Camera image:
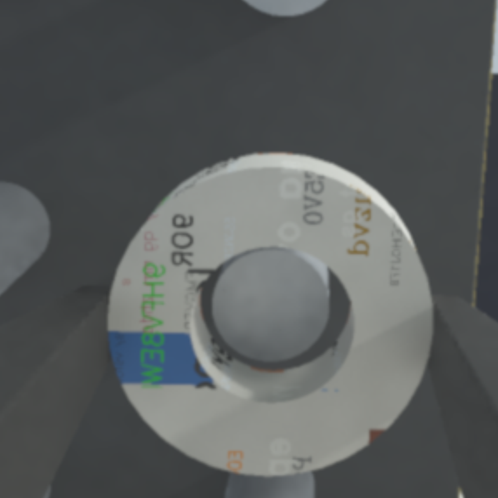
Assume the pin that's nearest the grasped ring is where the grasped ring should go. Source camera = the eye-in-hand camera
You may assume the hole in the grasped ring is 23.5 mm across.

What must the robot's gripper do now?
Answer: It's lined up and straight, so slide it straight on.
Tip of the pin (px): (271, 306)
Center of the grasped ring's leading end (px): (276, 299)
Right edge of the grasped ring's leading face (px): (421, 316)
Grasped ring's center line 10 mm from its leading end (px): (273, 319)
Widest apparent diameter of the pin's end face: 117 px
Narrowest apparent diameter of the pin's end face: 111 px
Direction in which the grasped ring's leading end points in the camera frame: [-0.10, -0.18, 0.98]
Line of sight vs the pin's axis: 17.7 degrees
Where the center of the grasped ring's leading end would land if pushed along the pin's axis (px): (276, 297)
